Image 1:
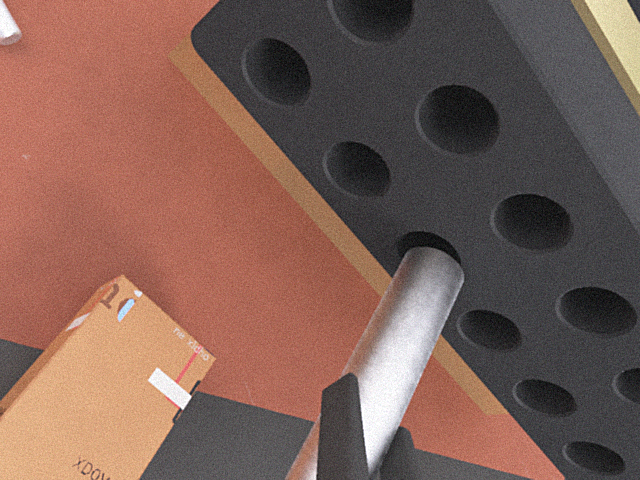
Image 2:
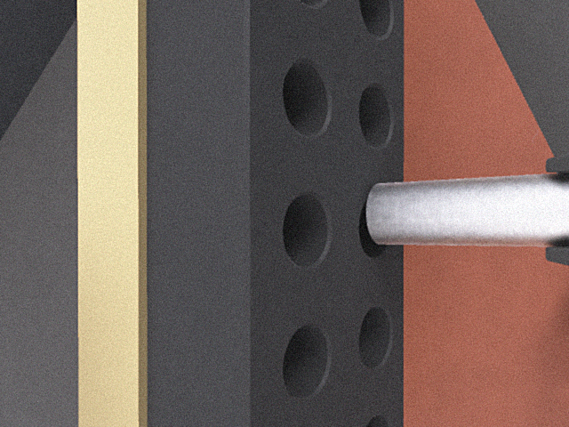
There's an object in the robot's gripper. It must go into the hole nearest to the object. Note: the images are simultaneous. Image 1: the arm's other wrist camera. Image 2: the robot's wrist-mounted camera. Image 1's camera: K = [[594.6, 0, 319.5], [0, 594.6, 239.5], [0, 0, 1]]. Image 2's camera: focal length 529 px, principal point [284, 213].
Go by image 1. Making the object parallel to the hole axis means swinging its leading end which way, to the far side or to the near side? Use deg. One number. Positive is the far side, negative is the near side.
5

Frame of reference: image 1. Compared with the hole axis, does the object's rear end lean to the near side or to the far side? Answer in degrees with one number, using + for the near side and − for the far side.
-5

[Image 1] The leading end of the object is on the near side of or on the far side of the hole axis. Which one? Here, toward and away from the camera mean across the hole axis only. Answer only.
Far side

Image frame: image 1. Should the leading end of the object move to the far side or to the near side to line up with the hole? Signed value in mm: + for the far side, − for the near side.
-2.6

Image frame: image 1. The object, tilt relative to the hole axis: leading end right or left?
Right

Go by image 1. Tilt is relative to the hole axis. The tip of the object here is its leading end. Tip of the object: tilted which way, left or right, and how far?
2° to the right
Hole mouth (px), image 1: [426, 256]
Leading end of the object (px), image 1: [433, 268]
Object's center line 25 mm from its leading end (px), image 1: [402, 332]
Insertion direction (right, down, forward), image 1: [0.42, -0.66, 0.63]
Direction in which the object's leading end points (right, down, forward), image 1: [0.46, -0.70, 0.55]
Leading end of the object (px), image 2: [380, 213]
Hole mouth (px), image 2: [377, 227]
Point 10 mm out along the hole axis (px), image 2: [405, 227]
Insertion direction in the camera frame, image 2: [-0.76, 0.00, 0.65]
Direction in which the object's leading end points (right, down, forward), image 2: [-0.82, 0.02, 0.58]
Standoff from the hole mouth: 1.1 mm
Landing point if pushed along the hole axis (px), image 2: [377, 213]
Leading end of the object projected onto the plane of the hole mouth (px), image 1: [434, 266]
